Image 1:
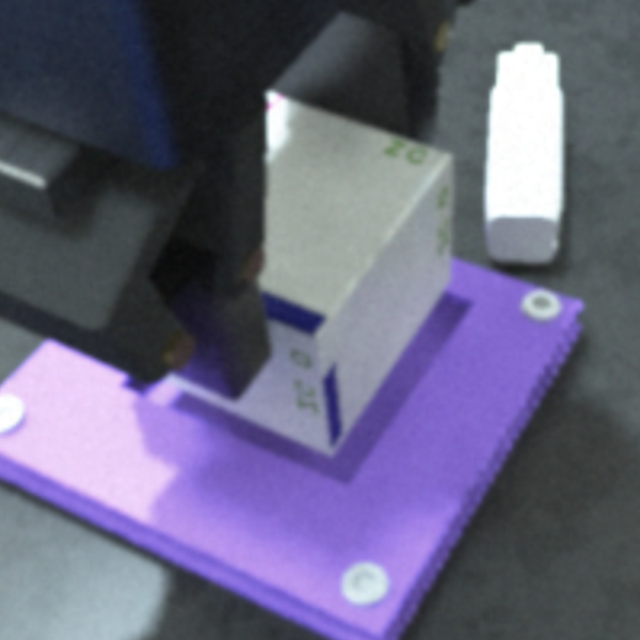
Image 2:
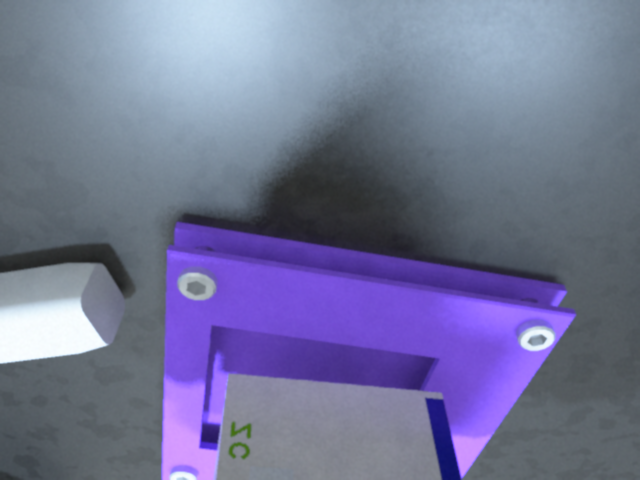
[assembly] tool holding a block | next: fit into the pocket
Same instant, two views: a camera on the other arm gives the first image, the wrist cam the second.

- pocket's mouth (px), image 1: (301, 342)
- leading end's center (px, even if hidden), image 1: (288, 321)
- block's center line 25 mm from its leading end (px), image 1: (272, 213)
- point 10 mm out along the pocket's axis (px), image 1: (295, 301)
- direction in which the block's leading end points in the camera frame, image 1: [0.04, 0.66, 0.75]
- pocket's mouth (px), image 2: (308, 407)
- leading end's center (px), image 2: (317, 441)
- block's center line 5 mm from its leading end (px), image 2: (318, 464)
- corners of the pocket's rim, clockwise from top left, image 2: (211, 325), (440, 358), (382, 471), (198, 448)
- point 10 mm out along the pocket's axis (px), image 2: (305, 451)
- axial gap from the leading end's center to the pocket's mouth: 7 mm
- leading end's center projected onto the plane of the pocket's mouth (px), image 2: (319, 409)
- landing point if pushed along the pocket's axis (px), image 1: (293, 352)
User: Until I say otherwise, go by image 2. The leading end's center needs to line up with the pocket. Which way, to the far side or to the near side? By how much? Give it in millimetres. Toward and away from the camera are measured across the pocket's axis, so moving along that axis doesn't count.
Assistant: 0 mm
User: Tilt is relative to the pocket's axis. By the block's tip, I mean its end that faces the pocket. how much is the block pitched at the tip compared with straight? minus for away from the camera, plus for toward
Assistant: -2°
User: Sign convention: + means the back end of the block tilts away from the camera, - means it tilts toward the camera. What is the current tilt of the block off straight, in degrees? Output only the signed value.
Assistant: -2
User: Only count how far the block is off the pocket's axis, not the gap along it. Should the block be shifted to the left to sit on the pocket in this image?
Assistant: Yes
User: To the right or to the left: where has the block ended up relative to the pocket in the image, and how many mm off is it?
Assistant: To the right, 2 mm
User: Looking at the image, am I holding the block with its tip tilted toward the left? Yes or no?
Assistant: Yes
